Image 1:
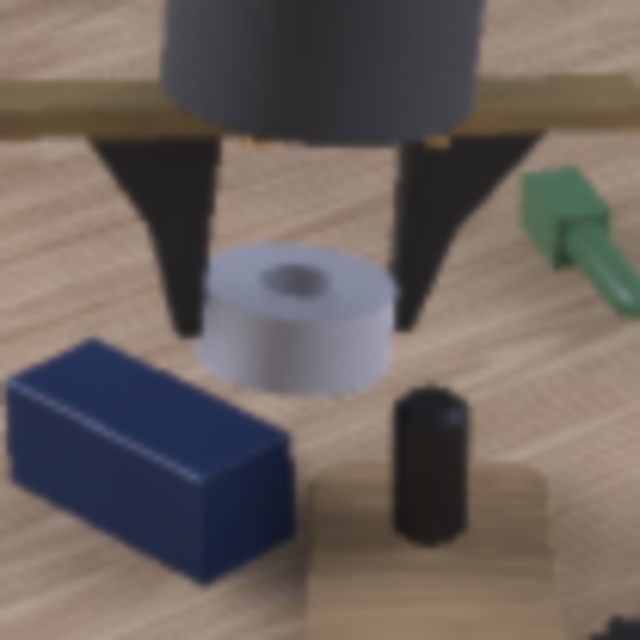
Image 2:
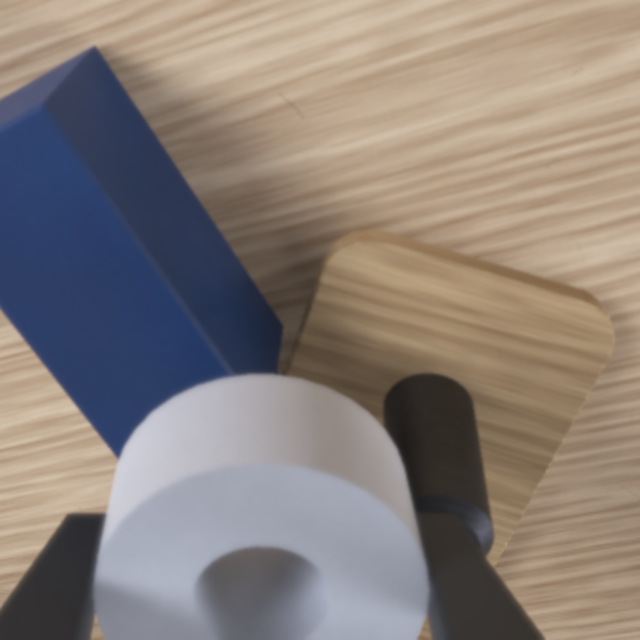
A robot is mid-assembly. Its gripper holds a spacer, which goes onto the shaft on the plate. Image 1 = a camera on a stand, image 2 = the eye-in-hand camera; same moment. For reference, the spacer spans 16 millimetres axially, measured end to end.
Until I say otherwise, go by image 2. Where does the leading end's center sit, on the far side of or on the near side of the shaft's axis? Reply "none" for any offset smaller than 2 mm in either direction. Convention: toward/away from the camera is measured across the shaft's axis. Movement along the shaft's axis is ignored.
near side
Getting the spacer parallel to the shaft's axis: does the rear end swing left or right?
left
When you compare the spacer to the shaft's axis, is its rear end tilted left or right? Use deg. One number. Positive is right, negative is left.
7
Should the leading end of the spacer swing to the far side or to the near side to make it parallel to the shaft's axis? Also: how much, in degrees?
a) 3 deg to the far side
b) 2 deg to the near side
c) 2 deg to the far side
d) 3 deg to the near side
d
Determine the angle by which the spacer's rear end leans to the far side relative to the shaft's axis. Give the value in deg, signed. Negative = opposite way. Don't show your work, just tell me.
-3
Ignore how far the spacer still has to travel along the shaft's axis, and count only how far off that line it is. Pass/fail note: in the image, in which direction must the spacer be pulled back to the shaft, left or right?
Right
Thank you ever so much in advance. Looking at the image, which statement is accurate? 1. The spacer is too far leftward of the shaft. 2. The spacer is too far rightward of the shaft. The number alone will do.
1
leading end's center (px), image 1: [291, 356]
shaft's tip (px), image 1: [431, 400]
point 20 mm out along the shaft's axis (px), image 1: [431, 309]
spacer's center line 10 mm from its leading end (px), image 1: [295, 309]
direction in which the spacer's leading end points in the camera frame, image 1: [-0.09, 0.91, 0.41]
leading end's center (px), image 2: [260, 496]
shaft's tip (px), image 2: [440, 547]
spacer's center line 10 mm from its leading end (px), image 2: [260, 557]
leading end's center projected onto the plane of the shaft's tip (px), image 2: [265, 460]
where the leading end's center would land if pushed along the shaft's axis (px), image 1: [291, 385]
